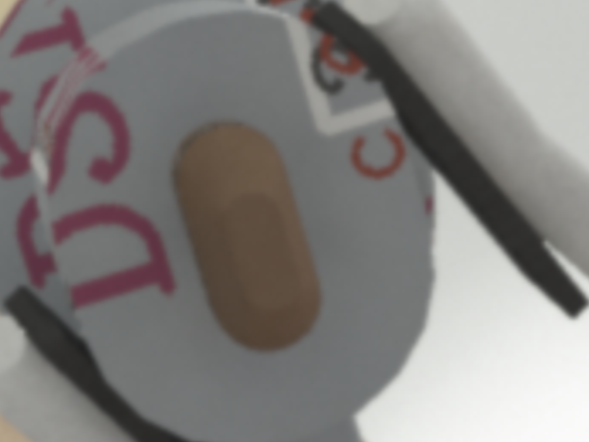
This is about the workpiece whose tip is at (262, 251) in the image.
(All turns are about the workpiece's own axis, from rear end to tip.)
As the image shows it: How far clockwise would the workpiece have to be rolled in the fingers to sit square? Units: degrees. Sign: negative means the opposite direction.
-25.9
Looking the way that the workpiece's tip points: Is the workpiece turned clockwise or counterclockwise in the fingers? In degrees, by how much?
25.9° counterclockwise
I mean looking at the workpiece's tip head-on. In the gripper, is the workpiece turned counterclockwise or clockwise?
Clockwise
